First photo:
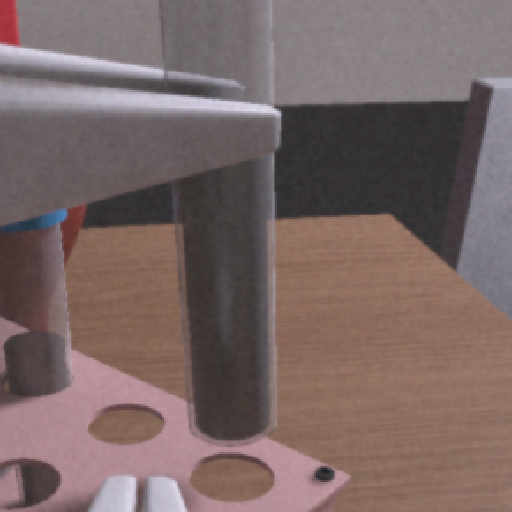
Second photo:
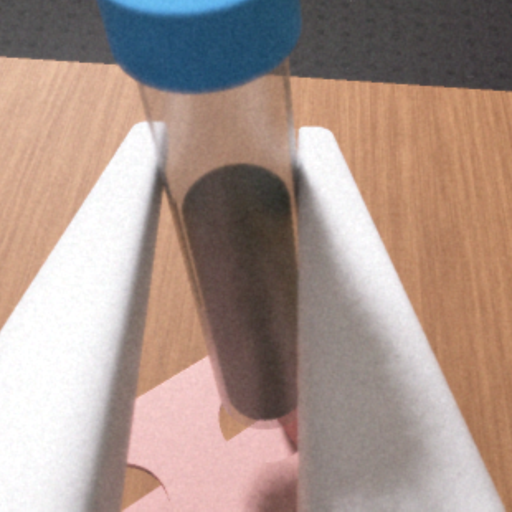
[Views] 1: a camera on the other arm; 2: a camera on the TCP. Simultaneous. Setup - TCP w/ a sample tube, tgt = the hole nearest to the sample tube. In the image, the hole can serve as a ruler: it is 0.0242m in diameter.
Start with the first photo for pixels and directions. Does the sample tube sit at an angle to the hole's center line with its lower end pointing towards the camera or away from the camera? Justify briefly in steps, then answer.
If it were straight, the sample tube would be seen about 58° from end-on
It's seen about 63° from end-on
Its rear end leans 63 - 58 = 5° away from the camera, so its lower end points towards the camera
So: towards
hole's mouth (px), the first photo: (231, 476)
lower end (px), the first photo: (232, 427)
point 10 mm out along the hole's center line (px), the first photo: (232, 446)
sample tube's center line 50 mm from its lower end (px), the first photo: (225, 241)
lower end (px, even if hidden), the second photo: (267, 383)
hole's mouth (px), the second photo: (266, 415)
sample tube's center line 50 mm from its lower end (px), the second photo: (246, 264)
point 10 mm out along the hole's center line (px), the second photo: (267, 395)
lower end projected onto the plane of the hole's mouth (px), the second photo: (265, 416)
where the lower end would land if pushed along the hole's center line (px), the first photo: (230, 475)
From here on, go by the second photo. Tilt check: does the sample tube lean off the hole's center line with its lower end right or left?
right
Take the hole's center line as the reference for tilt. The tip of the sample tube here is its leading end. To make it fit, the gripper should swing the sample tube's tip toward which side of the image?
Left
